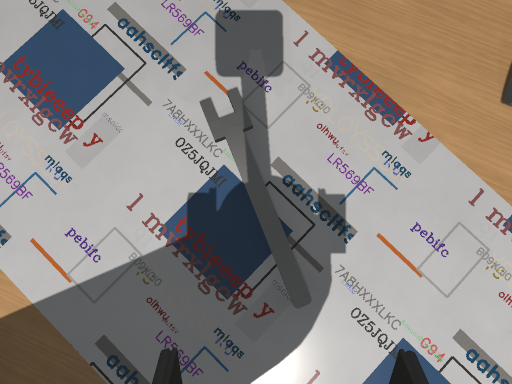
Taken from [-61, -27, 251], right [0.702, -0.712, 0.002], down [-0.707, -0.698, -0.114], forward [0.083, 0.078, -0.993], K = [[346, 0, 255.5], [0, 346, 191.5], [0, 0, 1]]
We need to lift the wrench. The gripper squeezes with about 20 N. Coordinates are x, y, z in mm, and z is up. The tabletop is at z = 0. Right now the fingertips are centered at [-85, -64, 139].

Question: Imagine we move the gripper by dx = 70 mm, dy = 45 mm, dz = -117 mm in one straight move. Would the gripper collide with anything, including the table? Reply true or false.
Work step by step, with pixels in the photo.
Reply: Path of the gripper's tip: [286, 371] to [294, 174]
Height above the table: 139 mm to 21 mm
Nothing is in the way.
Answer: false
